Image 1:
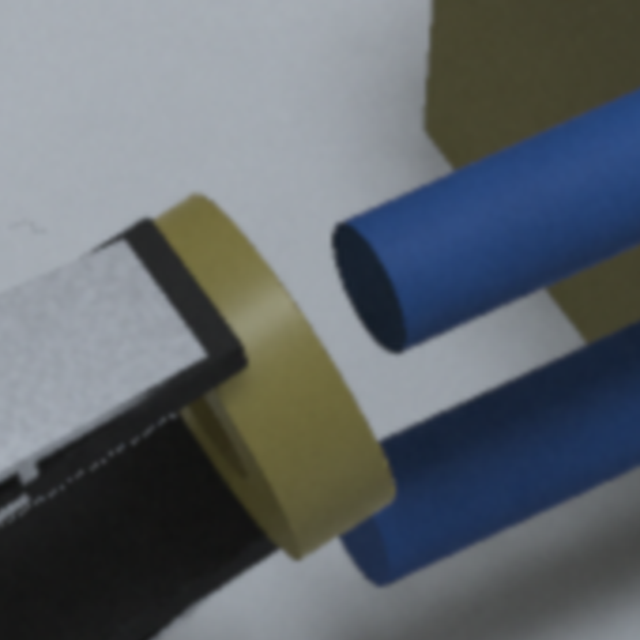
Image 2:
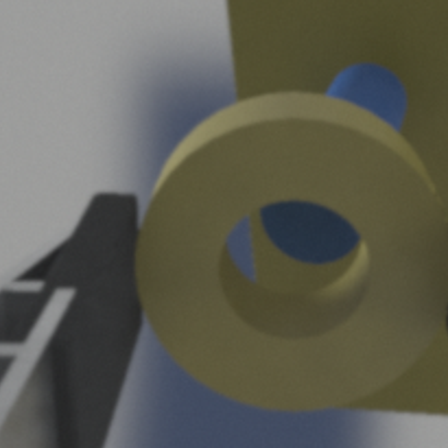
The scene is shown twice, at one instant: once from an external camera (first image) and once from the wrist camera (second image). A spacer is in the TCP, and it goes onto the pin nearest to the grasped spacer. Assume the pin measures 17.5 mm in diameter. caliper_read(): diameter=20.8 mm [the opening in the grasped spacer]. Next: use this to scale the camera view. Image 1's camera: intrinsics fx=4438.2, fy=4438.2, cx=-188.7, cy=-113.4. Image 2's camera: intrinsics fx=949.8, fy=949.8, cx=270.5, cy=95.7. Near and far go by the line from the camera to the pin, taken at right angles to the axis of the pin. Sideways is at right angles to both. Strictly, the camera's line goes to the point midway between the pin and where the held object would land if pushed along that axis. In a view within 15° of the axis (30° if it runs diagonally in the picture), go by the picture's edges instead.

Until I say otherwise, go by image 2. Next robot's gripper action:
Swing the spacer's rear end 10° left and 8° farther from the camera, pivoting on its leading end. Move the spacer 1.4 mm right and 2.6 mm farther from the camera. Then guide it straight on.
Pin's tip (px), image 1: [368, 288]
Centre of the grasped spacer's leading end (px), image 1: [293, 345]
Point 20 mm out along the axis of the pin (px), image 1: [225, 352]
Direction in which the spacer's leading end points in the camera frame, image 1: [0.85, -0.52, 0.10]
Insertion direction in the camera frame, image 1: [0.90, -0.37, 0.25]
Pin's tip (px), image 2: [311, 216]
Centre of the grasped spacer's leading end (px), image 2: [294, 231]
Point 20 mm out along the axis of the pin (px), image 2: [283, 273]
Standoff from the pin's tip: 12.2 mm
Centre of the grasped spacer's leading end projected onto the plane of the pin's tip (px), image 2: [310, 199]
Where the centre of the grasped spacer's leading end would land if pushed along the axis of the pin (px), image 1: [381, 306]
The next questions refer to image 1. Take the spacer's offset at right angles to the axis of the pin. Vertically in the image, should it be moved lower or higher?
Higher
